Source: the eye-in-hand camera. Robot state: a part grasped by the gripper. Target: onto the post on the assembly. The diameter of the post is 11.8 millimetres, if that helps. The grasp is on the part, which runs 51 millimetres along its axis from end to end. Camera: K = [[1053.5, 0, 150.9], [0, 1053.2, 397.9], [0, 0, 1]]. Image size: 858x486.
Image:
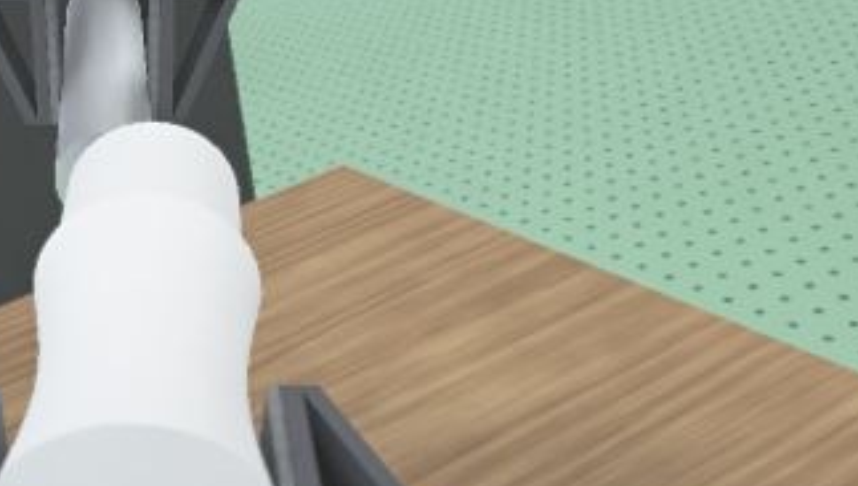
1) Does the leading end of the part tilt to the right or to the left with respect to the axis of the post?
right
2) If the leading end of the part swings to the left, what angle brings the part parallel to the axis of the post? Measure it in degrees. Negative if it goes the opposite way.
4
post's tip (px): (106, 180)
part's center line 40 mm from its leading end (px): (138, 440)
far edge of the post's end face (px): (108, 225)
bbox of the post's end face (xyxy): [55, 133, 156, 224]
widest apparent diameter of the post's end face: 101 px
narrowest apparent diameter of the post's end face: 92 px
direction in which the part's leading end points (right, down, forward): [0.03, -0.64, 0.77]
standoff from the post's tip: 6.1 mm
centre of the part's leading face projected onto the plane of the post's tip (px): (150, 176)
